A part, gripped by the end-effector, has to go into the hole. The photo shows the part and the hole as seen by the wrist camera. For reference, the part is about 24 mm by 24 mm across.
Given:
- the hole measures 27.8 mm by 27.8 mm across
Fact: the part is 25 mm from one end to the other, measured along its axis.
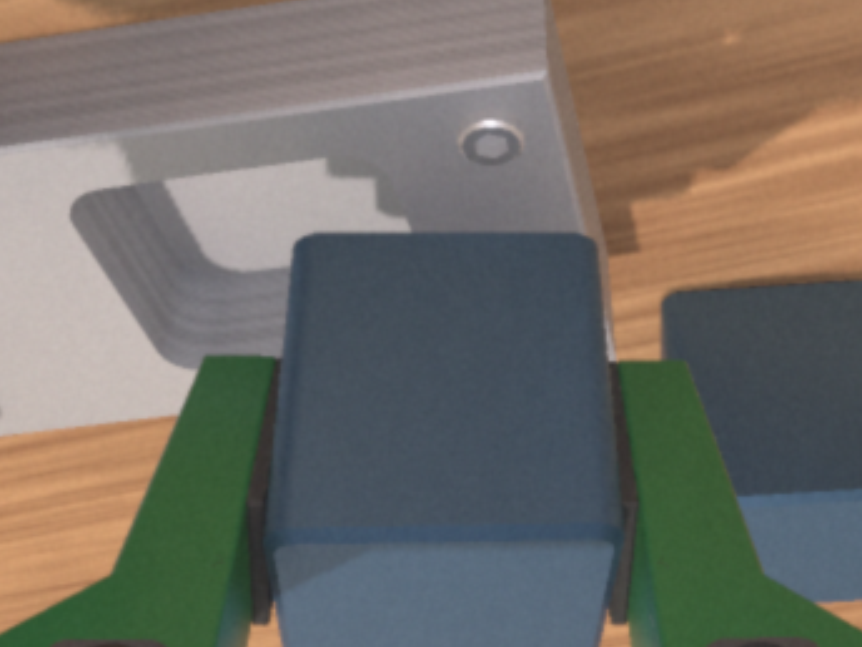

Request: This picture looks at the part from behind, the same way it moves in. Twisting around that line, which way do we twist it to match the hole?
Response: Counterclockwise.

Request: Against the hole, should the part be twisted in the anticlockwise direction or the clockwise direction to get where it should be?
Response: anticlockwise

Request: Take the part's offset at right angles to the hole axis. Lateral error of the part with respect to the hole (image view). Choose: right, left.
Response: Right

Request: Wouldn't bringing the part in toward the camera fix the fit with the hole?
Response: No

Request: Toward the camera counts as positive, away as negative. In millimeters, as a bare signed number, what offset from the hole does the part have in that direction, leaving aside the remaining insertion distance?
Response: 6

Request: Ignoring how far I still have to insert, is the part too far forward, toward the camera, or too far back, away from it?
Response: It's too far forward.
